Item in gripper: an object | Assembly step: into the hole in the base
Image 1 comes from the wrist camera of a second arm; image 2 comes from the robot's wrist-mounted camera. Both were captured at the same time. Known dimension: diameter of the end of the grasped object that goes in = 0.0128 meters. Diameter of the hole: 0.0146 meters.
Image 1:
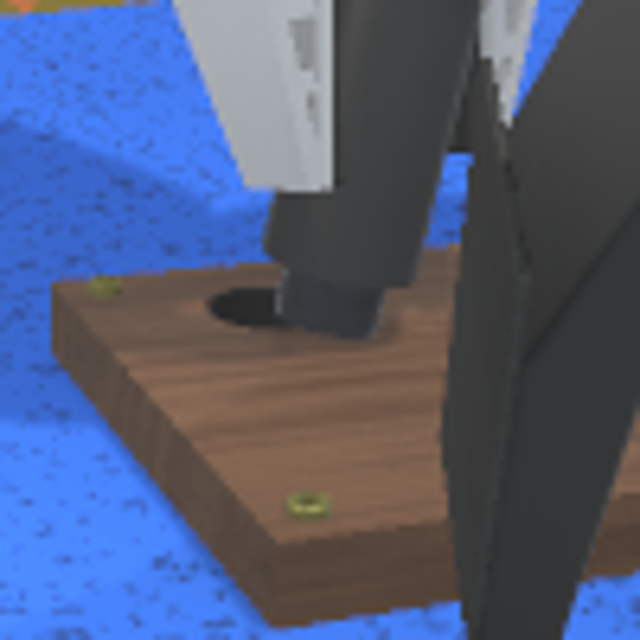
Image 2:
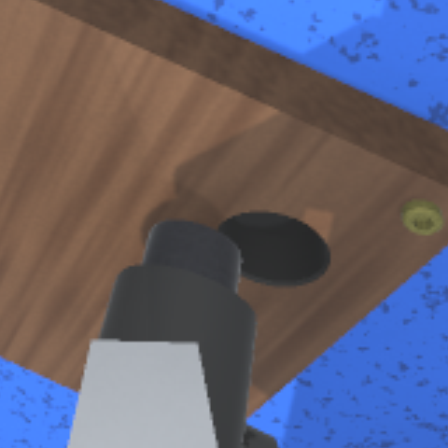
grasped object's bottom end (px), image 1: [325, 321]
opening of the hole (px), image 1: [268, 307]
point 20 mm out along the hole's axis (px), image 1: [275, 149]
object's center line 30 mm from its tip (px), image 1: [381, 75]
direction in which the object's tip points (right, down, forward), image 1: [-0.20, 0.90, 0.40]
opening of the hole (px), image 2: [270, 250]
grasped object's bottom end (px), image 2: [195, 244]
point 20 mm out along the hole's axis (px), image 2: [265, 428]
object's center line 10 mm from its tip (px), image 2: [179, 326]
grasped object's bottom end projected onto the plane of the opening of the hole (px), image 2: [196, 235]
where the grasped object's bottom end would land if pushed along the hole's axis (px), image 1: [325, 330]
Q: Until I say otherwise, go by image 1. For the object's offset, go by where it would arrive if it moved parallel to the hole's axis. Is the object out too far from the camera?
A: No
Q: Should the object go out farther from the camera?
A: Yes
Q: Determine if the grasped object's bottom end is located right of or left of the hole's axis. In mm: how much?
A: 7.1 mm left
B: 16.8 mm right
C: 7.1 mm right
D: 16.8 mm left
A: C
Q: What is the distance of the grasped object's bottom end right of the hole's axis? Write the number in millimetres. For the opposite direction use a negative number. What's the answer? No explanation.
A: 7.1
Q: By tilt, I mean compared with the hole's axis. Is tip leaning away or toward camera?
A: toward
